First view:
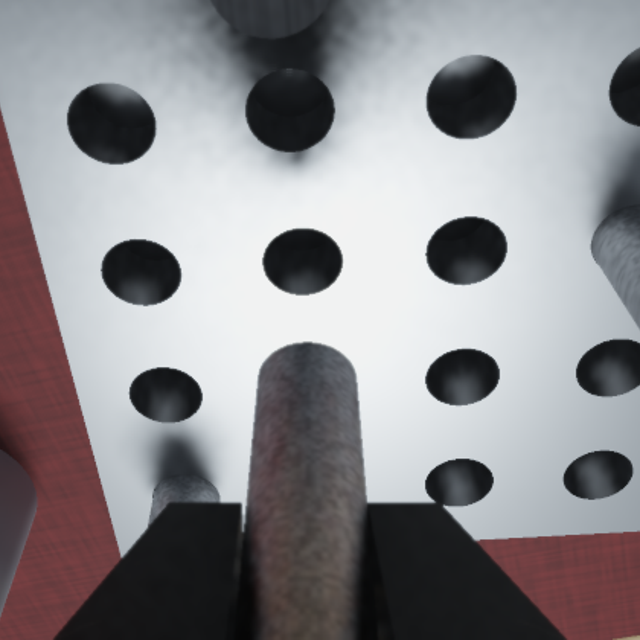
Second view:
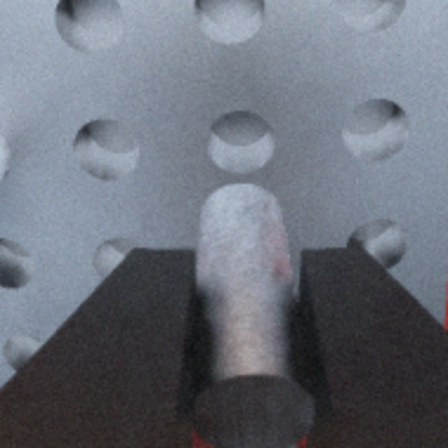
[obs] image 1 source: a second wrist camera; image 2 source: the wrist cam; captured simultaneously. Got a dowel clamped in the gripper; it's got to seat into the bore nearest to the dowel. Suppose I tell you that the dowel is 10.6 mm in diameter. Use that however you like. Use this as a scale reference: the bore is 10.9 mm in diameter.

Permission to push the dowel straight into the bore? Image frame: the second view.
No. Shift the dowel 0.9 mm towards the camera. Then slide it straight in.

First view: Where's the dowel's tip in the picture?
(307, 381)

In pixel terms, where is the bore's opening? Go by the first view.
(302, 262)

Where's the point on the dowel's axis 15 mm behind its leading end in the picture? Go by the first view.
(306, 496)

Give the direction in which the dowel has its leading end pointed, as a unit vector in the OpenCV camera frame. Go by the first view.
[0.02, -0.45, 0.89]

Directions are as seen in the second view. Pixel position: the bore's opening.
(240, 142)

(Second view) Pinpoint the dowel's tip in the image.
(241, 220)

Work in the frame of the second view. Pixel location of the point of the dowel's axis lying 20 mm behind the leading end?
(247, 314)

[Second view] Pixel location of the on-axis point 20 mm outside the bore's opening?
(241, 199)

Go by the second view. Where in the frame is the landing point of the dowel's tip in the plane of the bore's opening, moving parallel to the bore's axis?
(240, 147)

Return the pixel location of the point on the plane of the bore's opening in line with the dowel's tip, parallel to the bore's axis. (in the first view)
(303, 256)

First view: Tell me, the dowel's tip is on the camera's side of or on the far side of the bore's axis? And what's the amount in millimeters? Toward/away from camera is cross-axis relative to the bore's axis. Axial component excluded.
0.9 mm to the camera's side

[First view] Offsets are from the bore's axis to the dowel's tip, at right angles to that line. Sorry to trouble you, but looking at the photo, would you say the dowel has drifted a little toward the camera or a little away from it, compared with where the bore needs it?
toward
